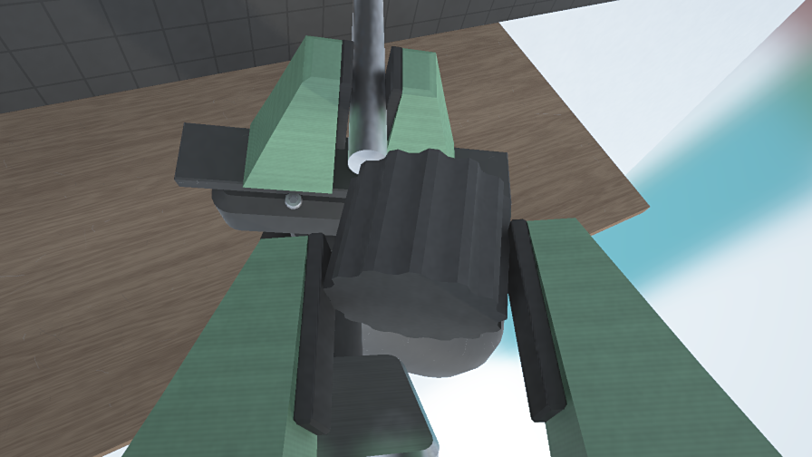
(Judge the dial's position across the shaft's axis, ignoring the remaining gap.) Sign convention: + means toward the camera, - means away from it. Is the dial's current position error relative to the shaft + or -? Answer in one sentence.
The error is +.
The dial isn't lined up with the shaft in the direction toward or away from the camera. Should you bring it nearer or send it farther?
Farther
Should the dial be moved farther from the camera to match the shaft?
Yes
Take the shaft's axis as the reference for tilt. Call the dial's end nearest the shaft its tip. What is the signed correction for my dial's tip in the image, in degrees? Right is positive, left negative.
-11°
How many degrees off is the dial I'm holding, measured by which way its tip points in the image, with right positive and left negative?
11°
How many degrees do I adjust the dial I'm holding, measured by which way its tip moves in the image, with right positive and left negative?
-11°
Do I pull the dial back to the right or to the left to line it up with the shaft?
left
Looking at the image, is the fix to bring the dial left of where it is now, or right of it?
The fix is to bring it left.
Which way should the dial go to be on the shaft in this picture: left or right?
left
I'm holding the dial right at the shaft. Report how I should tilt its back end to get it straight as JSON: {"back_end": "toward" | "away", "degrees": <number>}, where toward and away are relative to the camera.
{"back_end": "toward", "degrees": 2}
